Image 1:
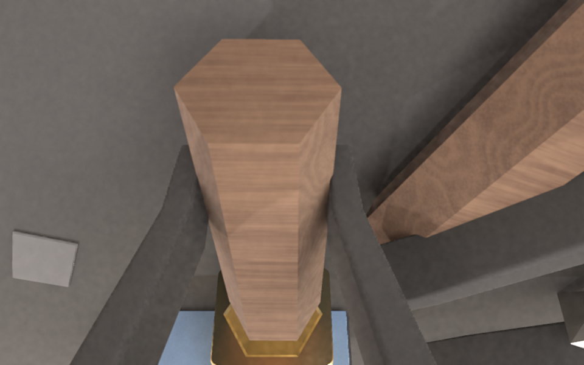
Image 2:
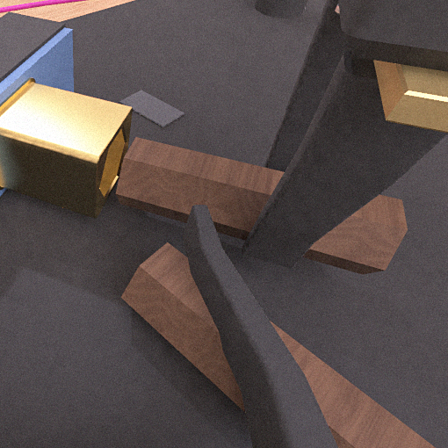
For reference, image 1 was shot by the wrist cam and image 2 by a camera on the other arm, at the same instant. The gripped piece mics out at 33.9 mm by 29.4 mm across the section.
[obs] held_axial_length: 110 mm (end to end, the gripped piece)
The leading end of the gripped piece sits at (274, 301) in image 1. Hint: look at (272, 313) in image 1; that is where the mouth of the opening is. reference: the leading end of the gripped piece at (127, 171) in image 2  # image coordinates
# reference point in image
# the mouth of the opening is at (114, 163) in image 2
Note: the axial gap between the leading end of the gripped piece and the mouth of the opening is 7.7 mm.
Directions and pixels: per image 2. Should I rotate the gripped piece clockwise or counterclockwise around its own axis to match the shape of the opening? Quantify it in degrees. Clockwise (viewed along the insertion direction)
1° counterclockwise

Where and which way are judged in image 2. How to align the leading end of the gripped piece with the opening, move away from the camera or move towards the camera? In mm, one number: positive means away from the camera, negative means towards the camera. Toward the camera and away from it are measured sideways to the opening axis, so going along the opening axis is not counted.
-0.4

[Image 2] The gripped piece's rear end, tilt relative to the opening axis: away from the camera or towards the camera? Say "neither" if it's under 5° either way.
neither

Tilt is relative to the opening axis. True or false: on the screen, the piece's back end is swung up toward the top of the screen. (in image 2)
True

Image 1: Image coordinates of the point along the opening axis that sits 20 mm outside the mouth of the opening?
(271, 291)

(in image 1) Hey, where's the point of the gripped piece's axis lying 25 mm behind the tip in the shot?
(272, 272)

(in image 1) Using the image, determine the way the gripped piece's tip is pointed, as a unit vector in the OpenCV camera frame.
[0.00, 0.58, 0.82]

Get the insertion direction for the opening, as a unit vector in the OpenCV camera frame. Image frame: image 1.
[0.00, 0.61, 0.80]

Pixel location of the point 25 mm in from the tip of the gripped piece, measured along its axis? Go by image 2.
(177, 184)

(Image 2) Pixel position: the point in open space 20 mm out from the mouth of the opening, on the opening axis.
(152, 175)

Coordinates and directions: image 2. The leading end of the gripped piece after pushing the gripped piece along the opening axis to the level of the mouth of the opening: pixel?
(113, 167)

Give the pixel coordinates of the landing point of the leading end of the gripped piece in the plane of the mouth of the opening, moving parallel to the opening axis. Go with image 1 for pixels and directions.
(275, 310)

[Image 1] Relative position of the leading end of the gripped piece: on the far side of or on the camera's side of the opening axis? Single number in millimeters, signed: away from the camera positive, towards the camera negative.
1.5

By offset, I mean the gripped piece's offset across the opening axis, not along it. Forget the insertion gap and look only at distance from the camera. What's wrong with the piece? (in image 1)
Too far from the camera.
